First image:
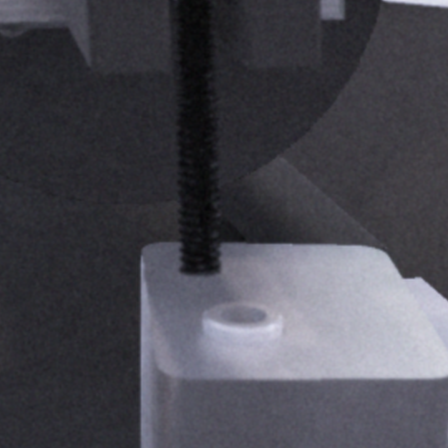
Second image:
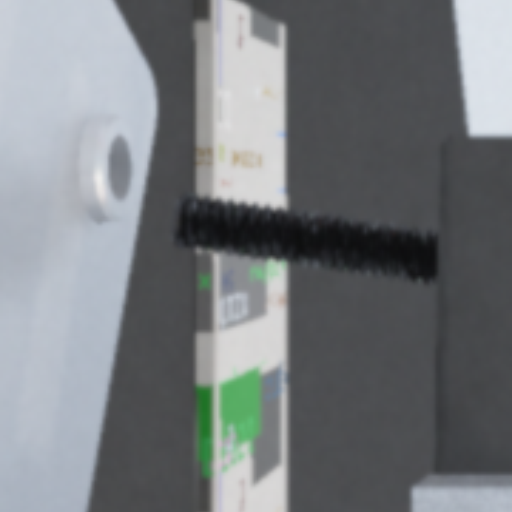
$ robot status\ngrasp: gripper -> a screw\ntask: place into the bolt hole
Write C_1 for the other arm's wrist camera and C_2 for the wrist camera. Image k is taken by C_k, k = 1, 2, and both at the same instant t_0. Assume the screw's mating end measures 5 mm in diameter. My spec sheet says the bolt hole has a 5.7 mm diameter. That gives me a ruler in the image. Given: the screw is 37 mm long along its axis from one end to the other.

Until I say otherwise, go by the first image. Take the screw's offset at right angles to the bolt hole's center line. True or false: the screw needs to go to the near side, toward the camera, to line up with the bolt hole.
True
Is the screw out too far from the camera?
Yes
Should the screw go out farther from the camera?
No
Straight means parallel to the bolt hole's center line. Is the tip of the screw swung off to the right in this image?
Yes.
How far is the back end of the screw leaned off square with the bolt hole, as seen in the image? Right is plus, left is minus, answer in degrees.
-3°
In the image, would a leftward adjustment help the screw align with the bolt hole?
No
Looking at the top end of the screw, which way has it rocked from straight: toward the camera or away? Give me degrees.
Away from the camera, 8°
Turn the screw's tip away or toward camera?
away
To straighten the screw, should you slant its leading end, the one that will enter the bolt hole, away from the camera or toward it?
away
